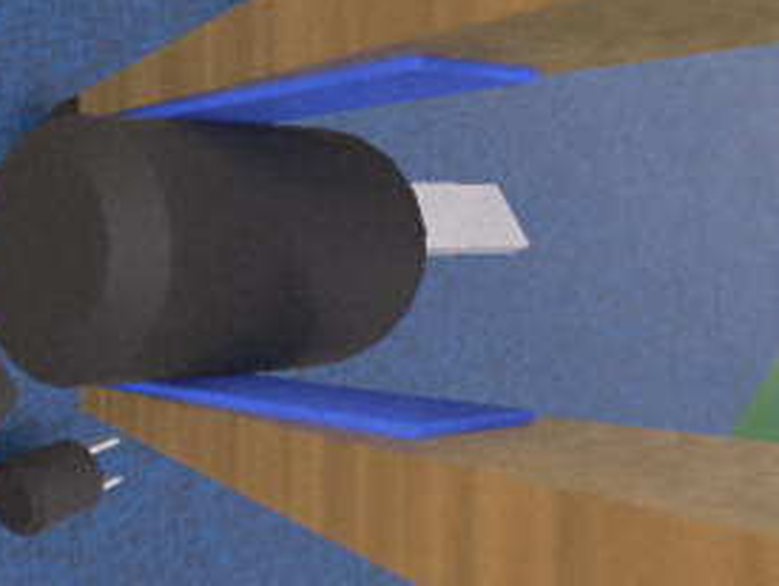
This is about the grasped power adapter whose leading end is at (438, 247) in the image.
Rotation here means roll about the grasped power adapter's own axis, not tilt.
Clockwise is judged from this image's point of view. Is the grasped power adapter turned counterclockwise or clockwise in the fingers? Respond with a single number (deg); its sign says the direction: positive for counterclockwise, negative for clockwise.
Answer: 24
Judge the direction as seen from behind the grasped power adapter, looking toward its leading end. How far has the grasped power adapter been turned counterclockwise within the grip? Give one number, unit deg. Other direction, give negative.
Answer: 24
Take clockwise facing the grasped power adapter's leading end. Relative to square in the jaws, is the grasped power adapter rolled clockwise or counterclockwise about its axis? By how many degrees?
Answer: 24° clockwise
